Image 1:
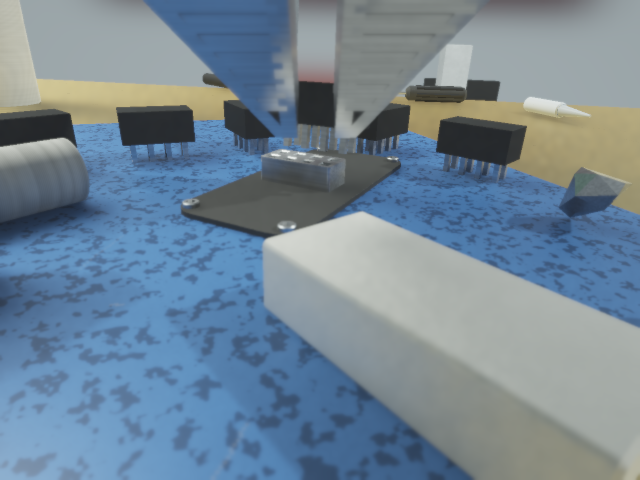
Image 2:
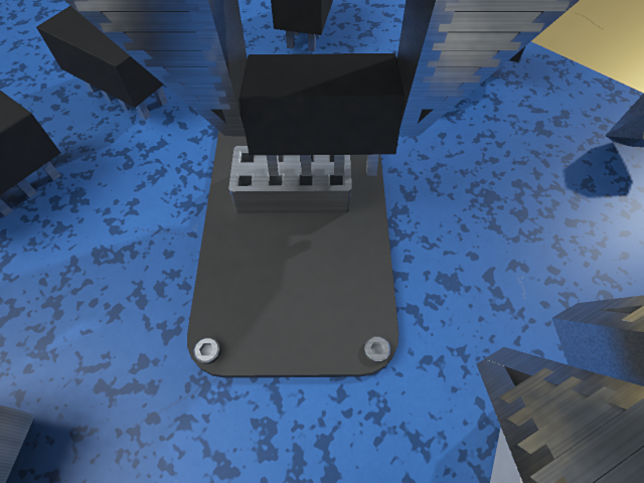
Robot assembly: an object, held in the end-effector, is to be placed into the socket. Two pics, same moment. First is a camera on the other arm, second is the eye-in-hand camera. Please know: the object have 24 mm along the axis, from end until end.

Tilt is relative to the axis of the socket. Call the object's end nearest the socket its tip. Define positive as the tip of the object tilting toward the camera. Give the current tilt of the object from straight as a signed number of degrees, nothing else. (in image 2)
8.1
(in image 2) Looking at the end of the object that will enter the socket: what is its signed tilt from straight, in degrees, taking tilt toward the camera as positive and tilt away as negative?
8.1°
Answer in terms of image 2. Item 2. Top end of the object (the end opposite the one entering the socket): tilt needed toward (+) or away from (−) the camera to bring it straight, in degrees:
8.1°
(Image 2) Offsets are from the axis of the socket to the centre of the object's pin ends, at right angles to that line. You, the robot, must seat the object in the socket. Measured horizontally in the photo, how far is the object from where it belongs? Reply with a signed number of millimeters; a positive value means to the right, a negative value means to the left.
+8 mm
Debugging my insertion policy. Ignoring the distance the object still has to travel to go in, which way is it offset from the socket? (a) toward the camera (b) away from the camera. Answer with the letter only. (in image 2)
a
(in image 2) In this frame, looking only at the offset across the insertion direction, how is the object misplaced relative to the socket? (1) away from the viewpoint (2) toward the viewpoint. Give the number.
2
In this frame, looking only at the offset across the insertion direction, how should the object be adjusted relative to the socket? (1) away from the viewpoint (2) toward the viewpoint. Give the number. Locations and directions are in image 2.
1
